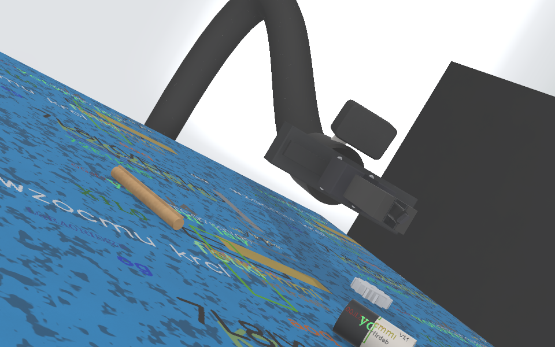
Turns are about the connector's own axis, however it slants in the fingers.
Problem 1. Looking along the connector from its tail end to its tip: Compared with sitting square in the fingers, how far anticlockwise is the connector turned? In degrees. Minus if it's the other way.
22.4

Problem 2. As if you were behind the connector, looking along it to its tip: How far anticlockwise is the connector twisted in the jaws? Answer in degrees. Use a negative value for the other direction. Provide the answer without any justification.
22.4

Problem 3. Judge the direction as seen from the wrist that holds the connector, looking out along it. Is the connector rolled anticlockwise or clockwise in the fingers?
anticlockwise
